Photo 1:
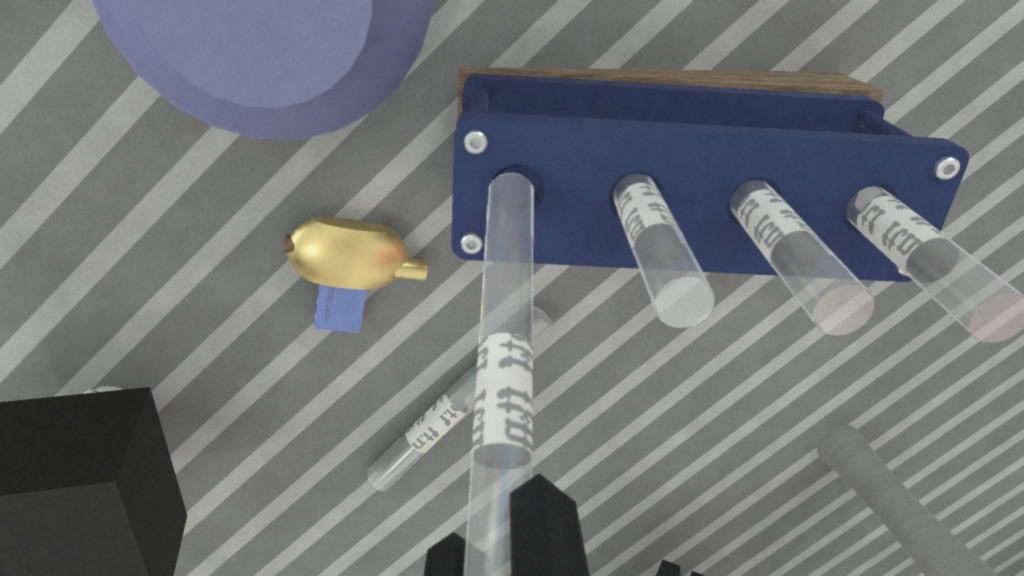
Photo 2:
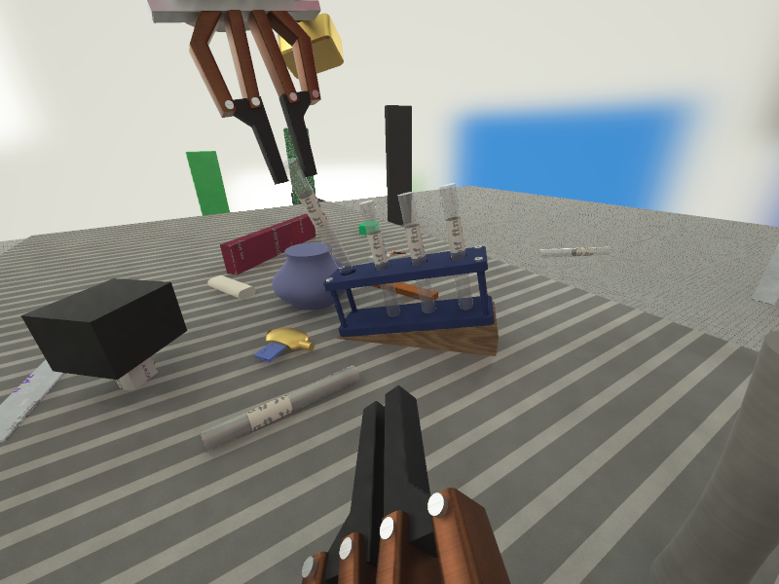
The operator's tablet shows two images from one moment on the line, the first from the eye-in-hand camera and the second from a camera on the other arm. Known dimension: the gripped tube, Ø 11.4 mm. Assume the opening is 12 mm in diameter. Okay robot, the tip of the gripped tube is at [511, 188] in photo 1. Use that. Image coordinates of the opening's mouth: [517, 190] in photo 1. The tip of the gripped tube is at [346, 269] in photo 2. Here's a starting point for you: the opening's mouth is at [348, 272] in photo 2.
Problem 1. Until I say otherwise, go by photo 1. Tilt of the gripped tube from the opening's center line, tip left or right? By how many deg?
3.2° right
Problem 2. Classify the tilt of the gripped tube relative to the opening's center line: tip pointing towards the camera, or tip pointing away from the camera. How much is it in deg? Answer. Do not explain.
21.7° towards
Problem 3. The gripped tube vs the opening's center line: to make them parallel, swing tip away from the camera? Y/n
Yes
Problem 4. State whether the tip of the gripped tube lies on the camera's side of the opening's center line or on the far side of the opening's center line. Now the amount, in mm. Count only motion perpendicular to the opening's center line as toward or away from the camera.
1.6 mm to the camera's side
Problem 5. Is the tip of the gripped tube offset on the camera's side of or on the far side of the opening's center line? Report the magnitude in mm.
1.6 mm to the camera's side
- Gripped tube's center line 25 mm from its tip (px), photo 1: [508, 262]
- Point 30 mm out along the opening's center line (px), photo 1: [520, 240]
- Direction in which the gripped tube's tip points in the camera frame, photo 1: [0.03, -0.78, 0.62]
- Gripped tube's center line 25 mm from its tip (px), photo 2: [334, 247]
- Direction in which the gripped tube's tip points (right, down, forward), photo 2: [0.31, 0.68, 0.67]
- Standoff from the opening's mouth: 2.1 mm
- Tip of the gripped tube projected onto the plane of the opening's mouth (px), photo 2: [347, 271]
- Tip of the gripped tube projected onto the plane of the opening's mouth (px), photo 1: [511, 185]
